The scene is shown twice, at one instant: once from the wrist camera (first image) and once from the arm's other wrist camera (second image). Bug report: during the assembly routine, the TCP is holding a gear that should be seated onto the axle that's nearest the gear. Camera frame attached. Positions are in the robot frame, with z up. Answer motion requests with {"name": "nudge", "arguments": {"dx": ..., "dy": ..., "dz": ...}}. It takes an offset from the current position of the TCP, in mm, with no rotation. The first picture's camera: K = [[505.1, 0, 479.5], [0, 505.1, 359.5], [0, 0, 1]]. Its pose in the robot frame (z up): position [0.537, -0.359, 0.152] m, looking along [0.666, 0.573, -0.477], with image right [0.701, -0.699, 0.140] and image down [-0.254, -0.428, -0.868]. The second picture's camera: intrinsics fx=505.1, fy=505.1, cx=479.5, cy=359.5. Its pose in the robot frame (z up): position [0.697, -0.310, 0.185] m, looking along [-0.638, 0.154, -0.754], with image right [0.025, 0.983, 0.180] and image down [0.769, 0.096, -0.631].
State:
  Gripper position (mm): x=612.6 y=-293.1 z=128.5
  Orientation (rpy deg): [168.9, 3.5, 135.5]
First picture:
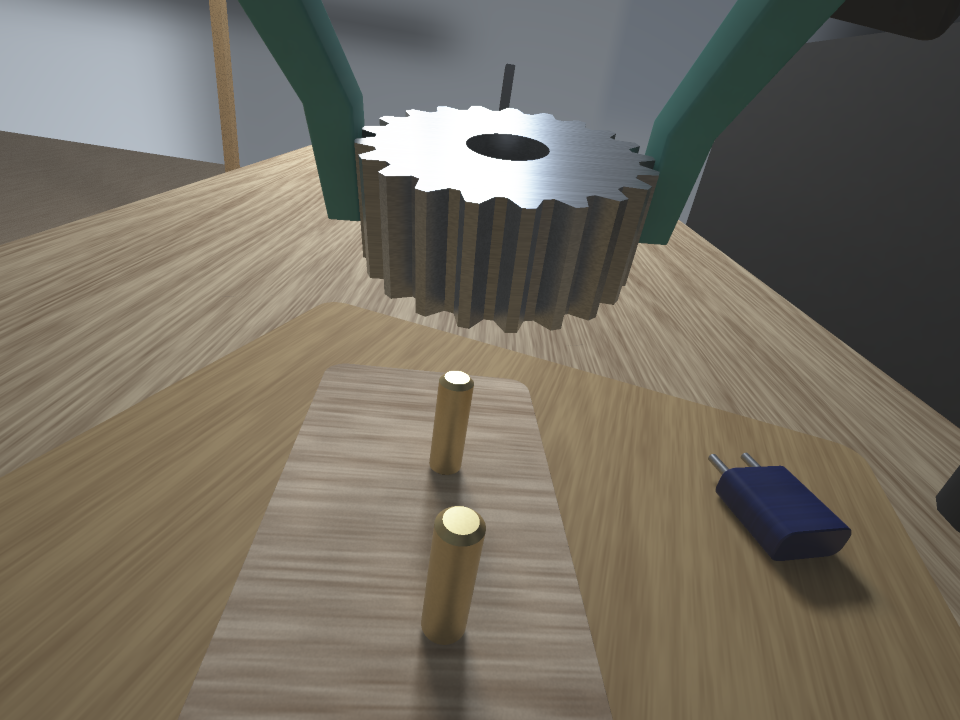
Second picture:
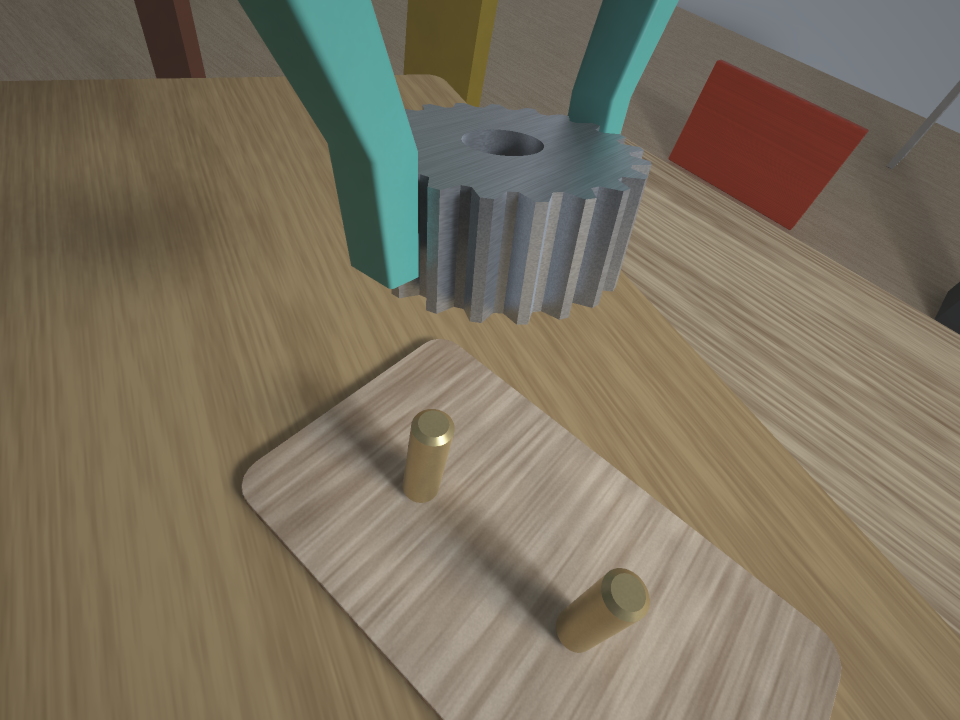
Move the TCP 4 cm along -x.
{"name": "nudge", "arguments": {"dx": -40.0, "dy": 0.0, "dz": 0.0}}
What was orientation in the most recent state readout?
[168.9, 3.5, 135.5]
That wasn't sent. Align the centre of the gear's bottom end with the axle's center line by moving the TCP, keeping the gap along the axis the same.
{"name": "nudge", "arguments": {"dx": -1.7, "dy": -4.2, "dz": 0.0}}
